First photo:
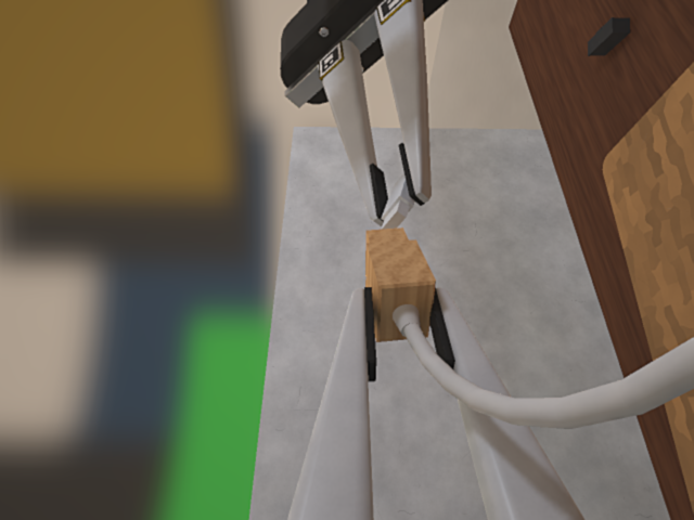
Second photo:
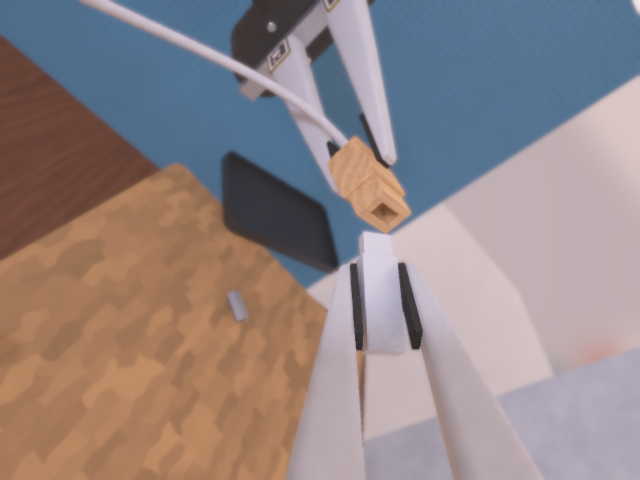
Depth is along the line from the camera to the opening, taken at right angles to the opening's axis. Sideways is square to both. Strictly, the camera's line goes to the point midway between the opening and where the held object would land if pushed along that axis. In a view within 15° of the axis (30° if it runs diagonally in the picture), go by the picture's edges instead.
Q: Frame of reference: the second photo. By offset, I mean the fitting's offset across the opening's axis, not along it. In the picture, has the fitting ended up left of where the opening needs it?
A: Yes
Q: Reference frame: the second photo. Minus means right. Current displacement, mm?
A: 6 mm
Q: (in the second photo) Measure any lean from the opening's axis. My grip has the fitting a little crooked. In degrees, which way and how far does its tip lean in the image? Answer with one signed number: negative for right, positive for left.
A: -19.7°
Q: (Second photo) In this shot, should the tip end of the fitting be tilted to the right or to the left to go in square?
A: It should be tilted to the left.
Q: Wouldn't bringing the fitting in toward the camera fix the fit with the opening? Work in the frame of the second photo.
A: No
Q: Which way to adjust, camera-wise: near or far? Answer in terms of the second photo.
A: Far.
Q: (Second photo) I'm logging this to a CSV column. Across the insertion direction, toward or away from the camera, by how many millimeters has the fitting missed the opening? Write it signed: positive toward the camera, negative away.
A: 4
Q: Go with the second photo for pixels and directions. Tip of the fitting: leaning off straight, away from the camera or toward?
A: Toward
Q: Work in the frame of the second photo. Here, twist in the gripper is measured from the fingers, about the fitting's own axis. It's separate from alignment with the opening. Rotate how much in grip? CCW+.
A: +18.1°
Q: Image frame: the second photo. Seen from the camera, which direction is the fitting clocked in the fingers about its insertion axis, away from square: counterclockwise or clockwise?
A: clockwise
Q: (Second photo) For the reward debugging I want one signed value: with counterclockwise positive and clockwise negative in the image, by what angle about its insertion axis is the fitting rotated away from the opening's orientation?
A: 32.8°
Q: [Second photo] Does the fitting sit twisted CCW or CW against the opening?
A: It sits twisted 32.8° CCW.
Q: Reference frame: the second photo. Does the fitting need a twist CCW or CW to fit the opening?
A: It needs a 32.8° twist CW.
